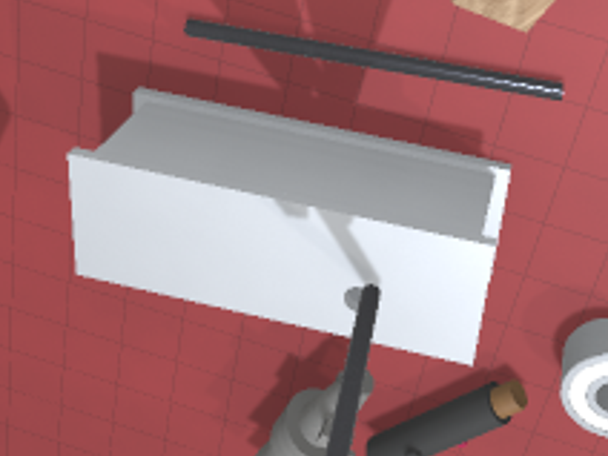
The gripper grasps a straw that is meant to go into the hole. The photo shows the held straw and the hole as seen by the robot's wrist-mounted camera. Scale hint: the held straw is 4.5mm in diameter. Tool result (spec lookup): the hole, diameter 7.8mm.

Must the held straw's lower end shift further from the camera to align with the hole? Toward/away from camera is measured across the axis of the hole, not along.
Yes
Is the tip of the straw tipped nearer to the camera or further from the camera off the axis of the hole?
Further
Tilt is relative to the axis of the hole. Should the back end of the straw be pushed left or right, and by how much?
Left, 6.3°
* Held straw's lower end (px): (371, 292)
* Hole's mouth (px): (359, 300)
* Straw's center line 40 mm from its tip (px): (340, 438)
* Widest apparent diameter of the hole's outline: 33 px
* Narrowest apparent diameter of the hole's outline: 25 px
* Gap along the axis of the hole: 3 mm
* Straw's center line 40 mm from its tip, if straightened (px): (315, 438)
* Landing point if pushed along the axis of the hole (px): (374, 283)
